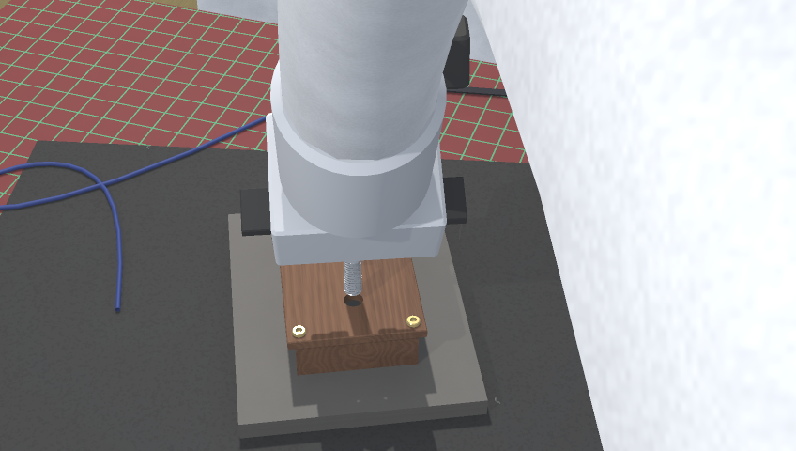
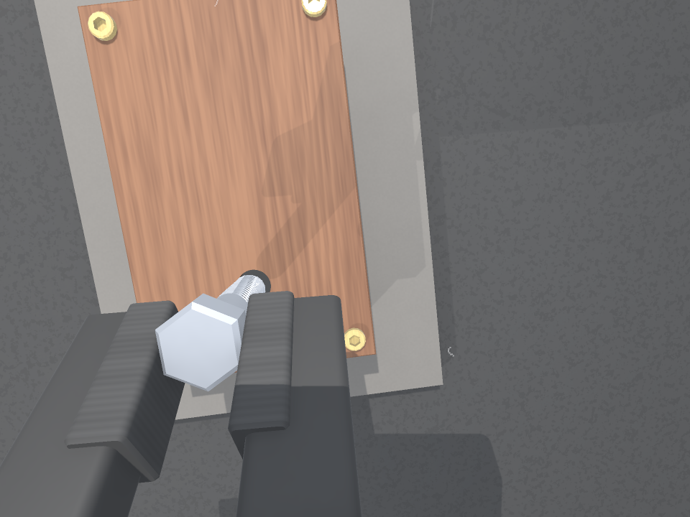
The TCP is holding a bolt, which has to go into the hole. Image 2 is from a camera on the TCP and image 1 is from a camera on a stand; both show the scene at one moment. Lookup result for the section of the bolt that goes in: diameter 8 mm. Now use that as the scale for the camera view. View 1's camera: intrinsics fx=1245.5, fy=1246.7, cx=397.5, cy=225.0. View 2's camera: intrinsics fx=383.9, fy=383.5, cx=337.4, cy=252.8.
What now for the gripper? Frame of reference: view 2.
It's lined up and straight, so guide it straight in.
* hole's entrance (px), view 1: x=353, y=299
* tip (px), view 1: x=353, y=290
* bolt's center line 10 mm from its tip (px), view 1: x=352, y=273
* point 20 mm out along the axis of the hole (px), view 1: x=352, y=266
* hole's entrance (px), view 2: x=254, y=286
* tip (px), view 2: x=249, y=289
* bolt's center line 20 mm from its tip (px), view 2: x=229, y=313
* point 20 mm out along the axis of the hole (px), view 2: x=236, y=306
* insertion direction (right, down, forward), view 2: [-0.03, -0.14, 0.99]
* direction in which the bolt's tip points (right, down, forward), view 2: [-0.03, -0.14, 0.99]
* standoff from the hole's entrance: 5.6 mm
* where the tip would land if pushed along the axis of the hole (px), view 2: x=254, y=284
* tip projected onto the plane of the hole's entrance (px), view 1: x=353, y=299

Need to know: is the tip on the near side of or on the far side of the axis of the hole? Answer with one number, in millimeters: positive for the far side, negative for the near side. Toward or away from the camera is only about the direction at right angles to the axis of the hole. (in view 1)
0.3

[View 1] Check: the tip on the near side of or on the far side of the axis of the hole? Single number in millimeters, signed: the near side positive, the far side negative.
-0.3
